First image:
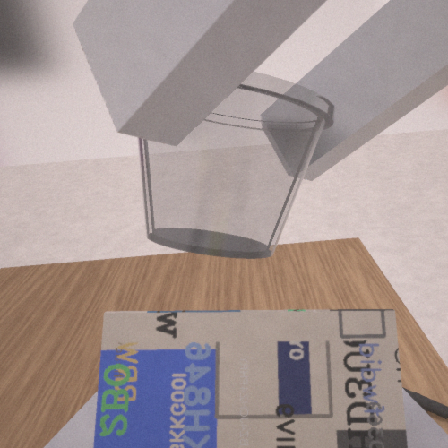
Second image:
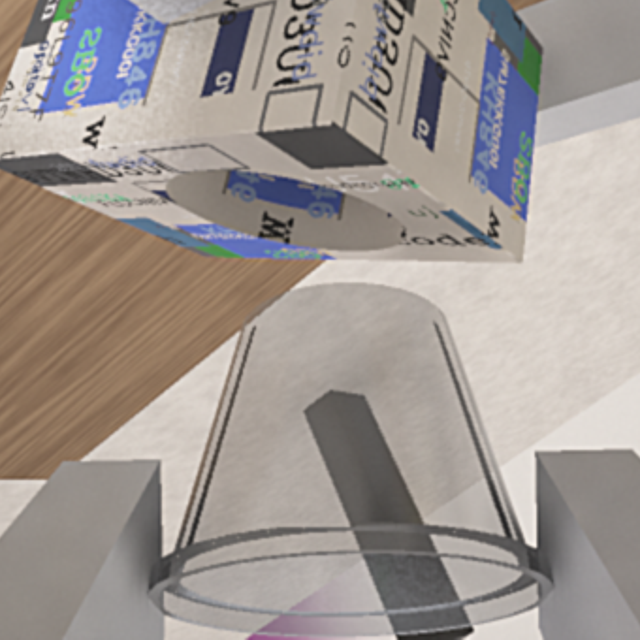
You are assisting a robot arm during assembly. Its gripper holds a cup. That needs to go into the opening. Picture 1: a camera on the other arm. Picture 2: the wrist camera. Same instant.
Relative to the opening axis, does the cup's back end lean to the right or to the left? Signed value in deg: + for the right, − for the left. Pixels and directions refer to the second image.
9
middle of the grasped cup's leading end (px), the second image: (345, 335)
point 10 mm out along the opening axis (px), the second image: (269, 294)
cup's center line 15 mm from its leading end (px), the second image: (348, 466)
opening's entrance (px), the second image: (285, 215)
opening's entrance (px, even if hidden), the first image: (241, 312)
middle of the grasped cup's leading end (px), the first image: (211, 243)
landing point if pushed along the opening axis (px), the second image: (363, 229)
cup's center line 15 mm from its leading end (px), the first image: (222, 166)
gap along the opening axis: 13.1 mm
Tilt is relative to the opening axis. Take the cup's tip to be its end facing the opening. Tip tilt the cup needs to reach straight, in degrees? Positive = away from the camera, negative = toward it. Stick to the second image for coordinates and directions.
-20°
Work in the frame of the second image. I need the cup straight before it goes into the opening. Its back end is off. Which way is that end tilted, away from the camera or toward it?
Toward the camera.
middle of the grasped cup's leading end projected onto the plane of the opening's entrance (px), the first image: (210, 312)
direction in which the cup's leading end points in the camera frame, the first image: [-0.16, 0.98, 0.12]
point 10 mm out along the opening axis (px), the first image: (241, 264)
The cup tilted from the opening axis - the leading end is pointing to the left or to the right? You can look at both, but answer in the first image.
left
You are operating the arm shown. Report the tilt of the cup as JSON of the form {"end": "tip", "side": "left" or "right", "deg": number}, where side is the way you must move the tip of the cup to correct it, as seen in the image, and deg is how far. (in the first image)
{"end": "tip", "side": "right", "deg": 8}
